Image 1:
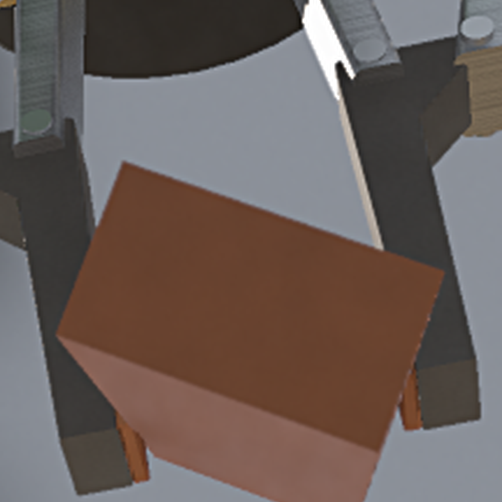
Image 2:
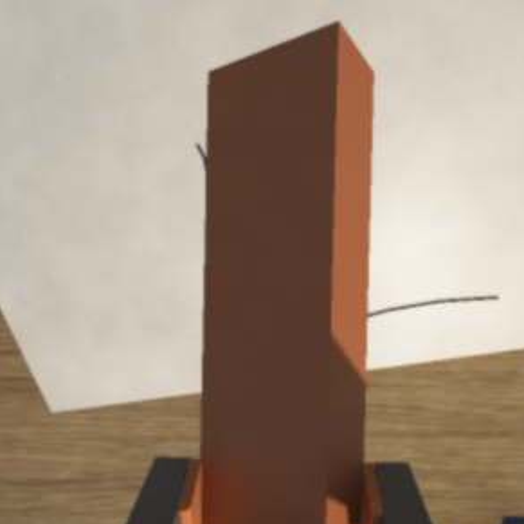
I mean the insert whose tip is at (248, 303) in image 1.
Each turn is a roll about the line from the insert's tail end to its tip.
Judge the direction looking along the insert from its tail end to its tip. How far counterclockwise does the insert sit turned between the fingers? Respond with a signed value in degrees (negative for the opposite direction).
31

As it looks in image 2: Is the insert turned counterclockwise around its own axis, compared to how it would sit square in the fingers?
Yes

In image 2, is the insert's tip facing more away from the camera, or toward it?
Away

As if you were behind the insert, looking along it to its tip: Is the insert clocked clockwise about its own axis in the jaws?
No

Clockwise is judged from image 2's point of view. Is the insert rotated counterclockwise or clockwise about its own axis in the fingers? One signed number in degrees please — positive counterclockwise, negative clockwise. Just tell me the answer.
31
